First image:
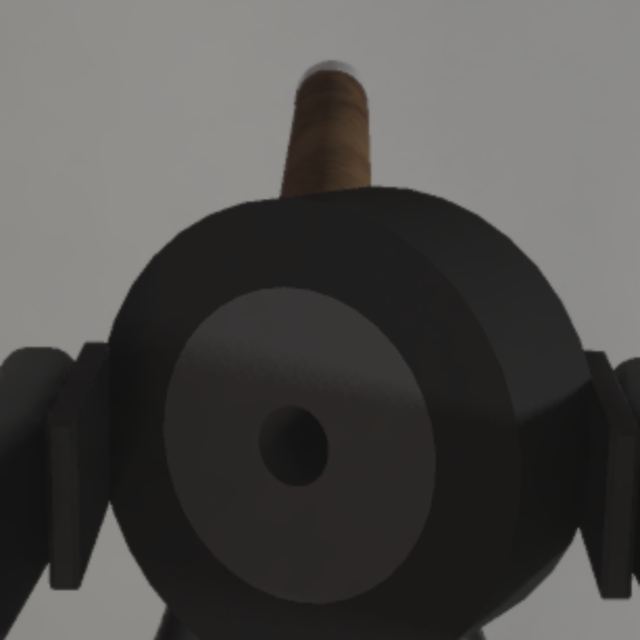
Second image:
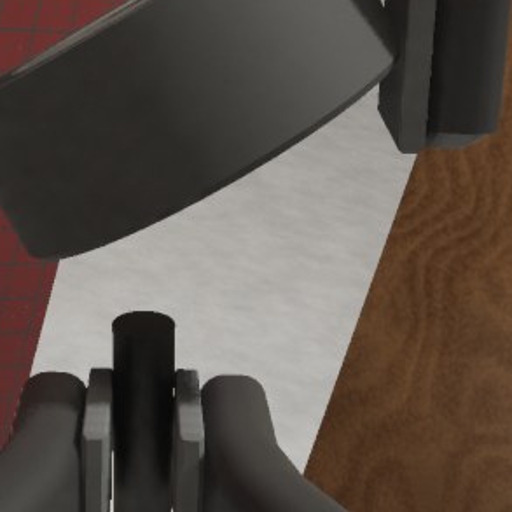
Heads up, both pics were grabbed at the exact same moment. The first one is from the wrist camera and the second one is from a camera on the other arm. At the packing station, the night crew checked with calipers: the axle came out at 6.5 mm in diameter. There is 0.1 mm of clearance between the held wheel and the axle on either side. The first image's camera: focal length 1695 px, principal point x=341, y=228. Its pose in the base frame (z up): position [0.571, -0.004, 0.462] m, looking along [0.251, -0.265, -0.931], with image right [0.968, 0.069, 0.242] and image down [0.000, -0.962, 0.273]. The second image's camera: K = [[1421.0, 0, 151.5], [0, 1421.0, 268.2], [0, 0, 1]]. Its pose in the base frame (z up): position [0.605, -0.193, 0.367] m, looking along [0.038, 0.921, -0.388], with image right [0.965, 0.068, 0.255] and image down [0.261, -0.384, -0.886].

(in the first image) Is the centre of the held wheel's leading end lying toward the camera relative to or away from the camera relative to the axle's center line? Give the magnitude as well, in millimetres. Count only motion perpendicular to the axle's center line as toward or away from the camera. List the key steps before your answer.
The first image: leading end at x=388, y=411, axle at x=317, y=325
The second image: leading end at x=214, y=152, axle at x=143, y=323
Let g be the gap along the axis, d the offset away from the first image's camera, and s the offset to the right in the first image
s ≈ 6.8 mm
In the first image it looks 7.3 mm out along the axis: 0.33 g + 0.94 d - 0.06 s = 7.3
In the second image it looks 16.7 mm out along the axis: 0.9 g - 0.43 d = 16.7
Solving: g = 19.2 mm, d = 1.4 mm
=> Away, 1.4 mm
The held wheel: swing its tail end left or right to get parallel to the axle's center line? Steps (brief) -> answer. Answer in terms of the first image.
Leading end at x=388, y=411
10 mm back along its center line: x=332, y=431
If it were straight, that would be at x=391, y=454
The difference has a component of 58.9 px left
At about 11.72 px/mm, that's 58.9 / 11.72 = 5.0 mm
Its tail end leans asin(5.0 / 10) = 30° that way, so its leading end points right
=> Right
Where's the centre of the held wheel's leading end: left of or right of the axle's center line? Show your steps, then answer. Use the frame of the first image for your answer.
Leading end at x=388, y=411, axle at x=317, y=325
Gap along the axis ≈ 19.2 mm
Pushed straight on, it lands at x=385, y=340
Its miss has a component of 67.3 px right
Scale that way ≈ 9.85 px/mm
Offset = 67.3 / 9.85 = 6.8 mm
=> Right
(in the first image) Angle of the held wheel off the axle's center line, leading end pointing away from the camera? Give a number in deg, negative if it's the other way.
10
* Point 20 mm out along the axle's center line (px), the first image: x=313, y=397
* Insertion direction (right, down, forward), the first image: [0.01, -0.27, 0.96]
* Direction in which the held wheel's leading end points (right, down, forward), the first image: [0.51, -0.09, 0.86]
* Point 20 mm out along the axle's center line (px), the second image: x=144, y=138
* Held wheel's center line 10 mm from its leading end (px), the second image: x=163, y=62
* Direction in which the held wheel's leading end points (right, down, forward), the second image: [0.50, 0.85, 0.20]
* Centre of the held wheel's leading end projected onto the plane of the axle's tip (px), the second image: x=210, y=330
